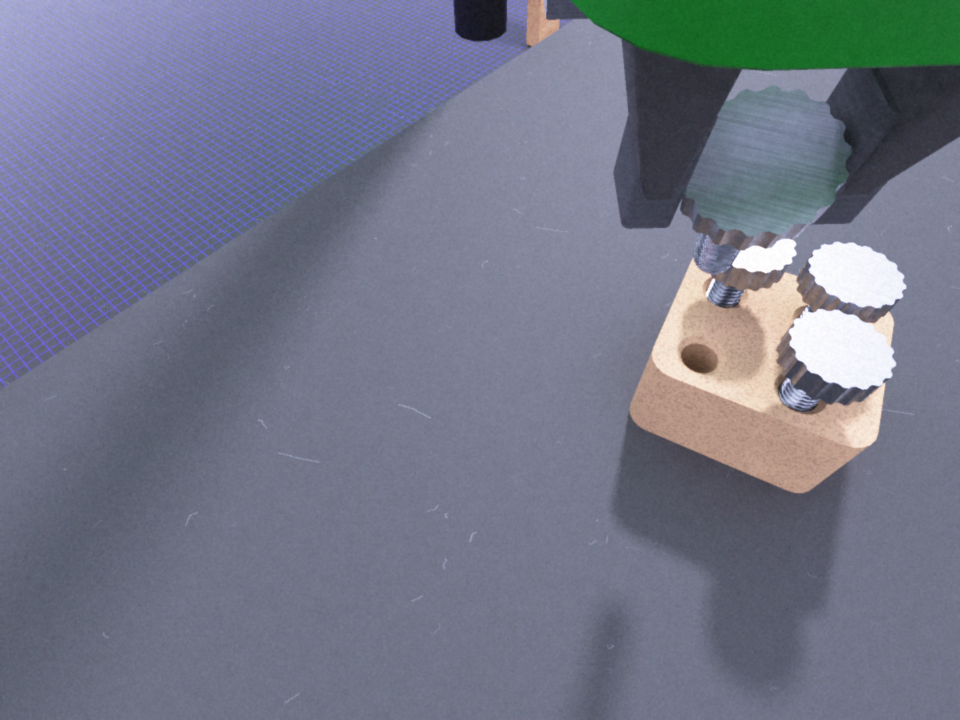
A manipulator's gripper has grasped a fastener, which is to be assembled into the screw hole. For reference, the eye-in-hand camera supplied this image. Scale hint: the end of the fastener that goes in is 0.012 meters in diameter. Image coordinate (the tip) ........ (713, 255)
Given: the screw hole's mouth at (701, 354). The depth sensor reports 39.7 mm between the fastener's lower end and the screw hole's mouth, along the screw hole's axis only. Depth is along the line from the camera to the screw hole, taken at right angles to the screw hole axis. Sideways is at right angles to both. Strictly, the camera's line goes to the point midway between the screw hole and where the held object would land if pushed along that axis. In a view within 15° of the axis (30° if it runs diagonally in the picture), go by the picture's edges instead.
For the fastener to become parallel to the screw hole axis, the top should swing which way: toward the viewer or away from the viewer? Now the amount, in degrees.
away, 32°
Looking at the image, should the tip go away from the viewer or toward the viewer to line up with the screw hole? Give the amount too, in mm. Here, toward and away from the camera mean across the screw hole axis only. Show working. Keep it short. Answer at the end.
Tip at (713, 255), screw hole at (701, 354)
Gap along the axis ≈ 39.7 mm
Pushed straight in, it lands at (677, 335)
Its miss has a component of 8.8 px away from the viewer
Scale that way ≈ 2.19 px/mm
Offset = 8.8 / 2.19 = 4.0 mm
Final answer: toward, 4.0 mm
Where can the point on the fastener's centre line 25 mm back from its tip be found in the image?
(727, 228)
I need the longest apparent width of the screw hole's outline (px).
39 px
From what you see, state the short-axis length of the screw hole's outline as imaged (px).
28 px
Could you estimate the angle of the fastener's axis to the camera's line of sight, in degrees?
17°
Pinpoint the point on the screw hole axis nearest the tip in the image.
(744, 276)
